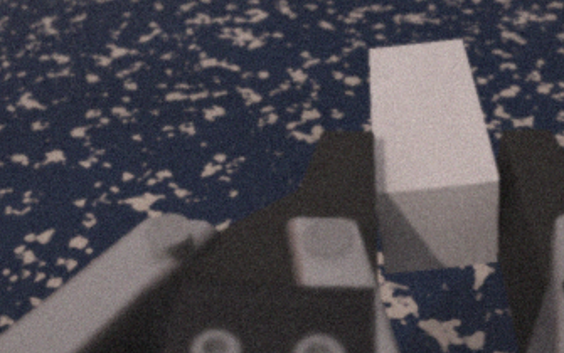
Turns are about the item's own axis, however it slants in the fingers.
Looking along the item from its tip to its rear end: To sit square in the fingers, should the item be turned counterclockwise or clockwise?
Counterclockwise
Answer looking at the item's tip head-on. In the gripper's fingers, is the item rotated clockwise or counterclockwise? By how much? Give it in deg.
Clockwise, 7 deg
